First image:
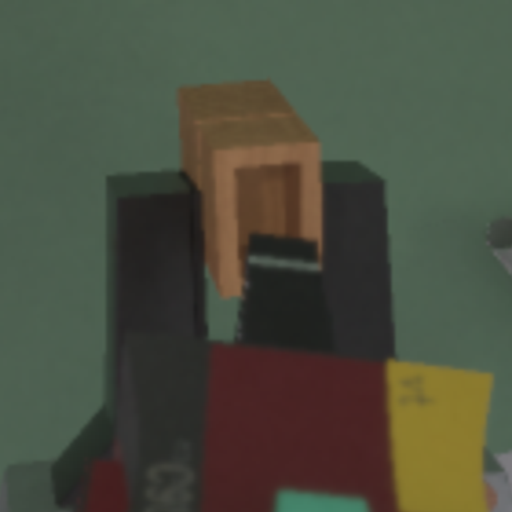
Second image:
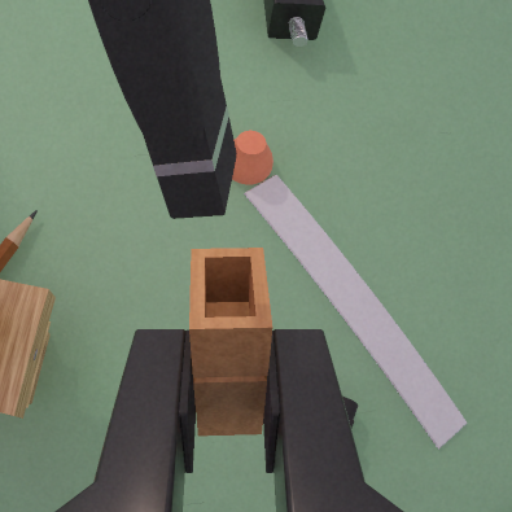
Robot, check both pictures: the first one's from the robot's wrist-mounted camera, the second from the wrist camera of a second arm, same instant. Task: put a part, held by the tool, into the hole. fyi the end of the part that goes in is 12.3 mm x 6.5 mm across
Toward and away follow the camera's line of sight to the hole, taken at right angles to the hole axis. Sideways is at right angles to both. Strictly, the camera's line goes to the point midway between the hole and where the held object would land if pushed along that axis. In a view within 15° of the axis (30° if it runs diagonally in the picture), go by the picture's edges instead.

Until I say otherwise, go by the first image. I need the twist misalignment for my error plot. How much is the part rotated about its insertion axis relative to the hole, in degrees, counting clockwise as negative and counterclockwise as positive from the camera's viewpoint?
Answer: -9°
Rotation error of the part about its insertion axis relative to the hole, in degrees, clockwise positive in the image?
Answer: +9
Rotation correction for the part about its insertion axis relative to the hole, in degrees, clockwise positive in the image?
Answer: -9
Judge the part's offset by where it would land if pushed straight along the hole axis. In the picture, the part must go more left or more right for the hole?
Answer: More right
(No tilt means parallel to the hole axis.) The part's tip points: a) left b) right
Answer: b
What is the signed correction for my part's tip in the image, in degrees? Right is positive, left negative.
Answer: -11°
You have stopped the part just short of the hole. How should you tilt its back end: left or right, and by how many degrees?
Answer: Right, 11°
